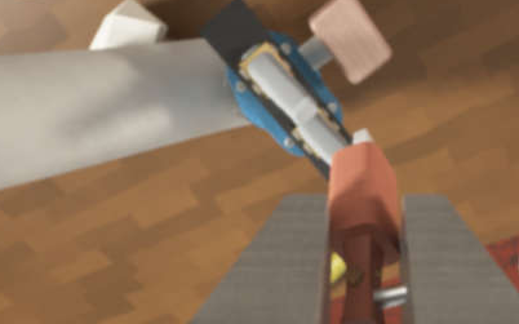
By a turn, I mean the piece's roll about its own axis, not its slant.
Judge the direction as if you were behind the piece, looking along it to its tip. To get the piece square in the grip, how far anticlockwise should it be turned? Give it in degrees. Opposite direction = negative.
-26
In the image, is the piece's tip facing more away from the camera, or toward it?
Away
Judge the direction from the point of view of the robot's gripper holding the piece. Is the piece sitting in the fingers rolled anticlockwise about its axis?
Yes
